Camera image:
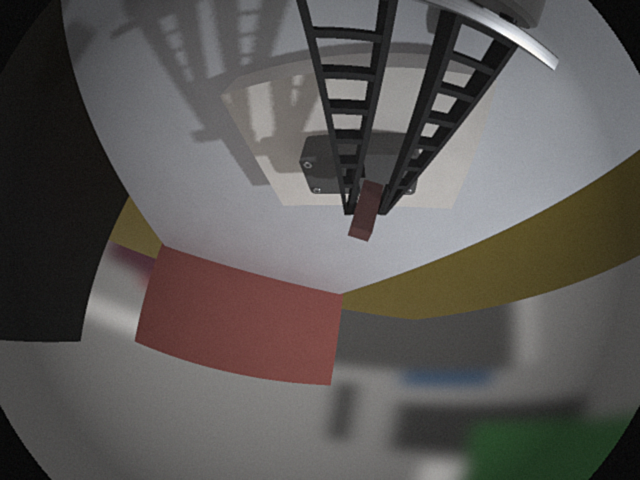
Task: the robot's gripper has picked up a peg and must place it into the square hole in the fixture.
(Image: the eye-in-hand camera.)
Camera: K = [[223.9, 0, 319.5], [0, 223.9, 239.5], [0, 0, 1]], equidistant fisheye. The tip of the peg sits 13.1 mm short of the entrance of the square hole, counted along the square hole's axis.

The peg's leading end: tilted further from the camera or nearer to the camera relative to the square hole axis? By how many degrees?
nearer, 0.9°
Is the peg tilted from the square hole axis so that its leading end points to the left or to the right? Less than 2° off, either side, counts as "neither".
right
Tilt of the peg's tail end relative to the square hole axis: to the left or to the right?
left
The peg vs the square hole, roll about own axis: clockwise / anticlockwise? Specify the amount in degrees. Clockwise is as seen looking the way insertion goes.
clockwise, 13.3°
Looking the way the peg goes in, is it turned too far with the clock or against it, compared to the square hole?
With it
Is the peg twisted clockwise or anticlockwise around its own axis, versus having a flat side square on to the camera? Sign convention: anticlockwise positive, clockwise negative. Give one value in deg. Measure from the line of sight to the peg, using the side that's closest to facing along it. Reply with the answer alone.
-2.8
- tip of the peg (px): (372, 187)
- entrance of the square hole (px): (354, 171)
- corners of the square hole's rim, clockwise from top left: (342, 163), (364, 163), (365, 178), (345, 178)
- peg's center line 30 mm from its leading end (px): (359, 233)
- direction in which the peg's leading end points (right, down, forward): [0.32, -0.87, 0.37]
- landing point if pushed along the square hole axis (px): (372, 171)
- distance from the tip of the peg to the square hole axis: 11 mm
